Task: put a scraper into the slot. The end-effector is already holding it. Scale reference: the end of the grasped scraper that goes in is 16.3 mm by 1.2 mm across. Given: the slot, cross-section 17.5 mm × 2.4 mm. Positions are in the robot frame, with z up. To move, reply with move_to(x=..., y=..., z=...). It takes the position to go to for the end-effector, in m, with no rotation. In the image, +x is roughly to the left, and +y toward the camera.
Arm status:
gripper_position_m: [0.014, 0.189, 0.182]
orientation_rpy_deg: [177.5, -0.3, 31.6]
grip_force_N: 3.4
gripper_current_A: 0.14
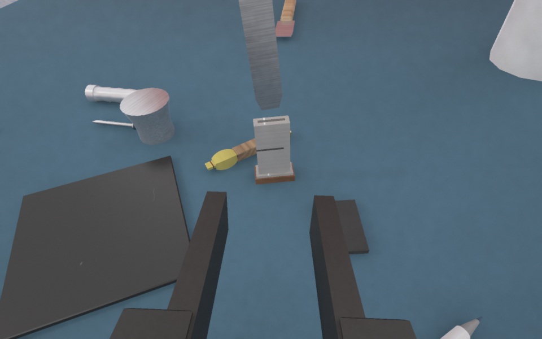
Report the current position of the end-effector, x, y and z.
[0.014, 0.189, 0.182]

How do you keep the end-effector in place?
move_to(x=0.014, y=0.189, z=0.182)

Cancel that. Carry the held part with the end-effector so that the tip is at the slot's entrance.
move_to(x=0.014, y=0.191, z=0.174)
